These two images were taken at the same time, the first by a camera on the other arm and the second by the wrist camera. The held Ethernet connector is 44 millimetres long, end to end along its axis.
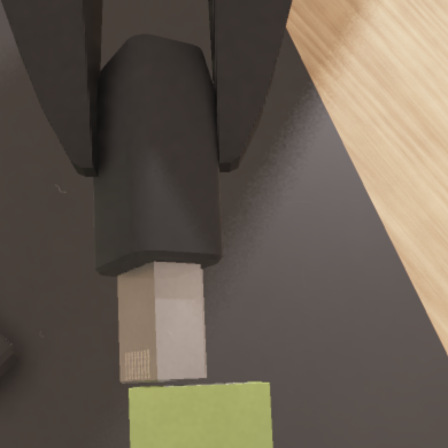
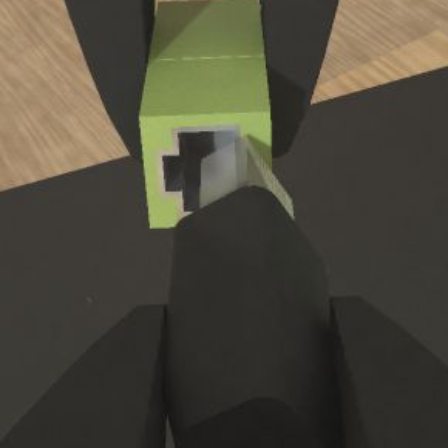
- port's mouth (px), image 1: [199, 384]
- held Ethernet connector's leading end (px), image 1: [161, 381]
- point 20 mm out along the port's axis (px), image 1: [193, 232]
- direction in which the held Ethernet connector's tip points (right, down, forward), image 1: [0.04, 0.99, -0.12]
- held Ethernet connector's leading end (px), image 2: [247, 178]
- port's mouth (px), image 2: [208, 171]
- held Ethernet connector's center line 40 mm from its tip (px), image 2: [259, 427]
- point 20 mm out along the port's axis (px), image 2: [206, 271]
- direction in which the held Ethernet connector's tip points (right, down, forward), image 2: [-0.03, -0.46, 0.89]
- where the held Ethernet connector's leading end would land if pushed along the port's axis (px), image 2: [247, 176]
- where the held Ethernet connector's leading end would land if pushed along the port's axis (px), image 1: [161, 386]
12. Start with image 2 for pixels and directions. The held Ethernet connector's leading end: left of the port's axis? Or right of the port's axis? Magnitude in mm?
right, 5 mm
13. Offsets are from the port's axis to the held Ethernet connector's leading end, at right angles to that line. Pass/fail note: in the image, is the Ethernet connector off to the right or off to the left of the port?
Off to the right
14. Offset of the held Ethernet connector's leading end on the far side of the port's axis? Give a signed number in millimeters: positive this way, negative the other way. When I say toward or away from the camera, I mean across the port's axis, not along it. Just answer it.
+1
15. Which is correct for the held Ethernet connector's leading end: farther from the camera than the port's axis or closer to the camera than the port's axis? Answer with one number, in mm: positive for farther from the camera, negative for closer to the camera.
+1
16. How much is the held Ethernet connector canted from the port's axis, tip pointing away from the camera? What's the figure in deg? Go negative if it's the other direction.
0
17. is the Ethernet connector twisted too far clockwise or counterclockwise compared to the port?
counterclockwise
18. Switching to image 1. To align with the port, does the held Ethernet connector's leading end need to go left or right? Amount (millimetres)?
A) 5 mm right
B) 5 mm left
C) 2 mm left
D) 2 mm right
A
